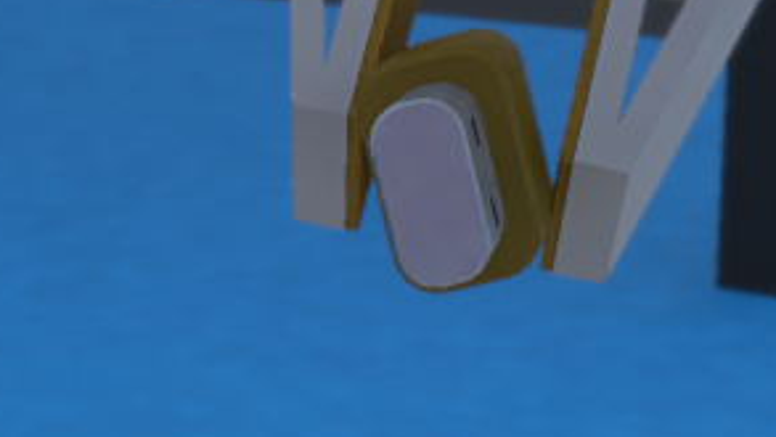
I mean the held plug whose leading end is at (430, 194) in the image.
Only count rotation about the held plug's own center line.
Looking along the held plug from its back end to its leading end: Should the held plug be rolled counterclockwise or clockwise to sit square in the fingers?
counterclockwise
